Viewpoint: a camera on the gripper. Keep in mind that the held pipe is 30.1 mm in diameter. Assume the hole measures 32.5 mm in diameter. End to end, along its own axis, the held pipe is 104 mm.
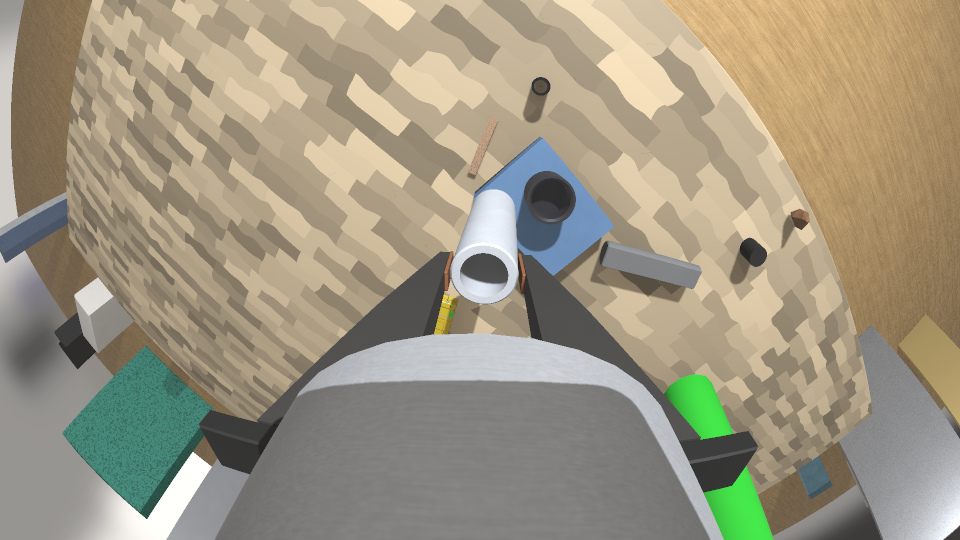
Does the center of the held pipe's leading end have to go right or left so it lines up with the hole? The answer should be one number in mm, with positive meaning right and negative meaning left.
47

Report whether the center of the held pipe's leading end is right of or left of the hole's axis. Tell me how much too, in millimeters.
Left, 47 mm

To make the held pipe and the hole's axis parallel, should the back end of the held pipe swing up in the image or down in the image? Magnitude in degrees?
Up, 2 degrees

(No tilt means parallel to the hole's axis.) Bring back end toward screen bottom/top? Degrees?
Toward screen top, 2°

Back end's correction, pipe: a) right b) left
a

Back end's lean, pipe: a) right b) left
b
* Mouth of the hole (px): (551, 200)
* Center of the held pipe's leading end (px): (493, 210)
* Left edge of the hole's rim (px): (531, 199)
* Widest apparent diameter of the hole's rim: 40 px
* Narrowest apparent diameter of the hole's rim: 39 px
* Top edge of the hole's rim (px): (552, 180)
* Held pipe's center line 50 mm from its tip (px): (490, 233)
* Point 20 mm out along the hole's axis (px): (555, 205)
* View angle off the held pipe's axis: 16 degrees

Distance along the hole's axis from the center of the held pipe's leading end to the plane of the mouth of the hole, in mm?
Hard to tell from nearly end-on: about 20 to 50 mm. A look from the side would settle it.
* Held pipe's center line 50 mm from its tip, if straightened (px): (493, 230)
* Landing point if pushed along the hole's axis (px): (493, 199)
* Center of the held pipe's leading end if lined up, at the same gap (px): (559, 211)
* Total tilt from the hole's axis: 3 degrees
